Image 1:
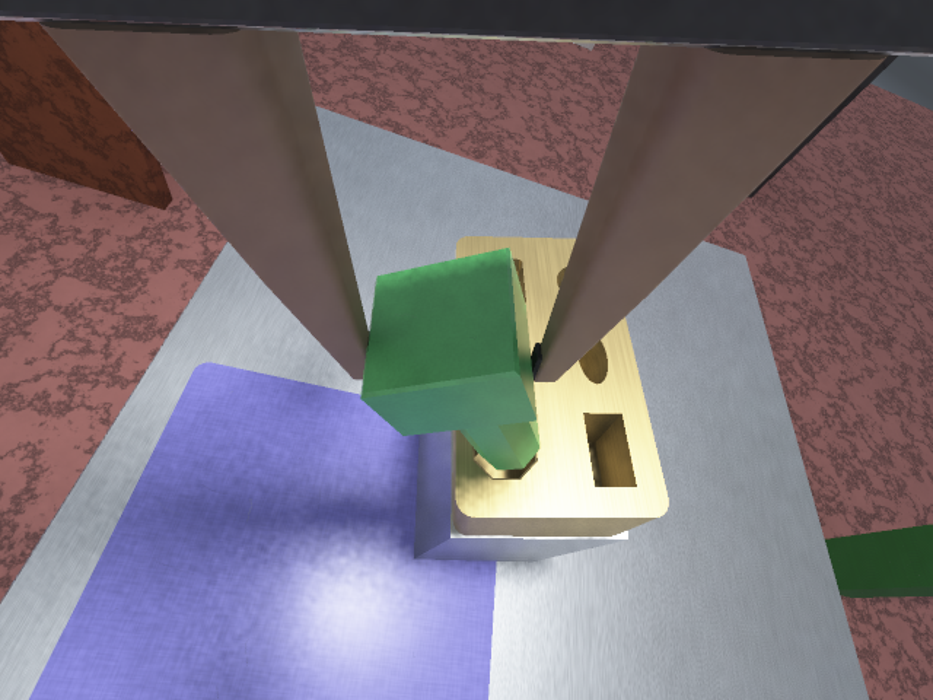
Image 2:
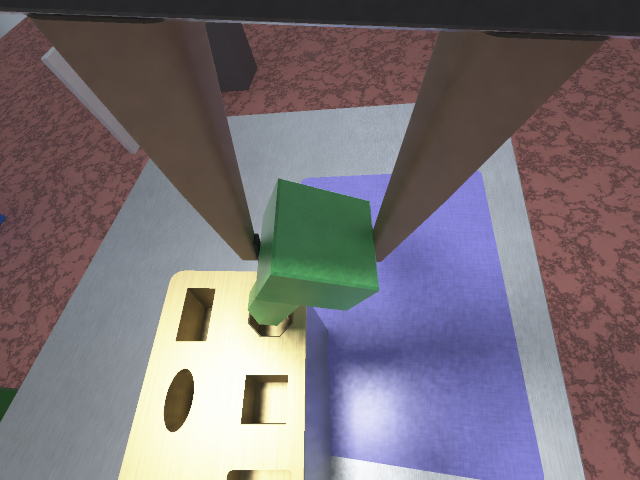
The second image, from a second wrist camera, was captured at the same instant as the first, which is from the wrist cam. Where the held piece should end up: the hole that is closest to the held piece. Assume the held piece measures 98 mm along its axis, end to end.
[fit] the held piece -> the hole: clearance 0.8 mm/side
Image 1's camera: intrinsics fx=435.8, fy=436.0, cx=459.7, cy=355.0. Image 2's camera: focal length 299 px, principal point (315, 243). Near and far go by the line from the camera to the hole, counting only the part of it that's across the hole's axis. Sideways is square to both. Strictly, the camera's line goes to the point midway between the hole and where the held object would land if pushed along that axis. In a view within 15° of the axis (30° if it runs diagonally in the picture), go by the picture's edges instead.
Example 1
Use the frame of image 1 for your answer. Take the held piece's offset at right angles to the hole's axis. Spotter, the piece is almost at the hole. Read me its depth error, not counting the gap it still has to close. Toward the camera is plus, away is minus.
+1.6 mm
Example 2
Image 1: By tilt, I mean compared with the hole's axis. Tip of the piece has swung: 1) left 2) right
2
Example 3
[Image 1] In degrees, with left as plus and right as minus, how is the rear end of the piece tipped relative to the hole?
+18°
